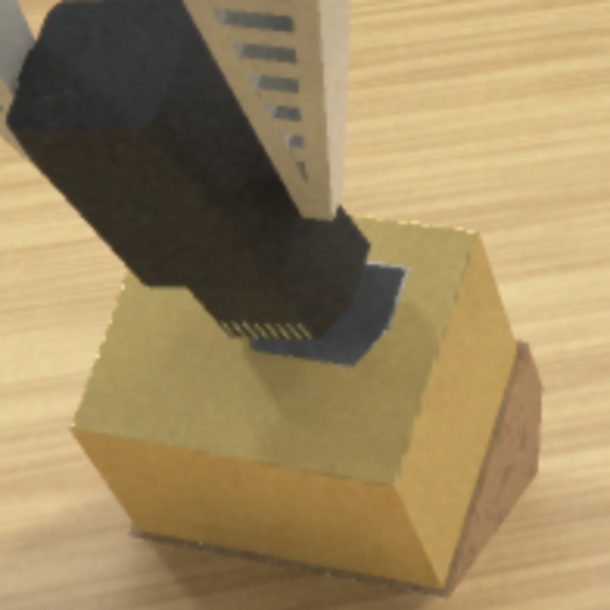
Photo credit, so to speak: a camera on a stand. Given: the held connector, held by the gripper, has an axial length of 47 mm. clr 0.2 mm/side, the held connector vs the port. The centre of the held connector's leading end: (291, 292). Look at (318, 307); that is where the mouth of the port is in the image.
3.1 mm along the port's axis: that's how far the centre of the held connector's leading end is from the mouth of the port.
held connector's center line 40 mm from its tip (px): (133, 101)
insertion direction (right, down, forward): [0.30, 0.36, 0.88]
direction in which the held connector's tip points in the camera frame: [0.49, 0.42, 0.76]
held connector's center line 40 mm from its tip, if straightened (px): (205, 110)
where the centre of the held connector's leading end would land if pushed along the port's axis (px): (297, 304)
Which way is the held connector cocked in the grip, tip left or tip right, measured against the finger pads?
right
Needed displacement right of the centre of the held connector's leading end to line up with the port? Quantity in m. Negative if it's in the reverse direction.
0.002
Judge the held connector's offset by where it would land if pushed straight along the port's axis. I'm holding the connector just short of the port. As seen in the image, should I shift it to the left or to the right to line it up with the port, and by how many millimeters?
To the right, 2 mm
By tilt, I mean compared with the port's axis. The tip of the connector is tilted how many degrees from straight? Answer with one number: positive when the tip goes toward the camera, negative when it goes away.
+9°
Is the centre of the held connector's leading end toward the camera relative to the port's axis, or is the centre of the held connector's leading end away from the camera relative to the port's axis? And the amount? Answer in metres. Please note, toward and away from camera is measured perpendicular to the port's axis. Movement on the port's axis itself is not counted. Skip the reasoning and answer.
away, 0.002 m
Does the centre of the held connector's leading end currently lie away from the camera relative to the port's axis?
yes
